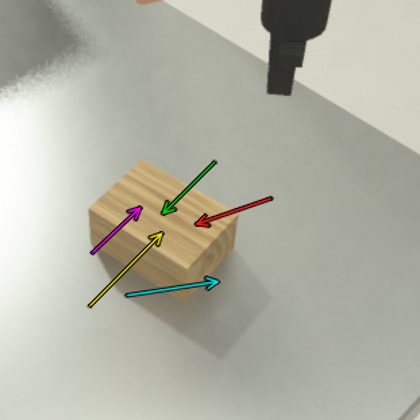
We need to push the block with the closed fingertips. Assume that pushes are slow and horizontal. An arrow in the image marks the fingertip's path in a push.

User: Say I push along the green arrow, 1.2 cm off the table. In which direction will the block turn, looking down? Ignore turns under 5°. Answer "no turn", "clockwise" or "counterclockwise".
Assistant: counterclockwise
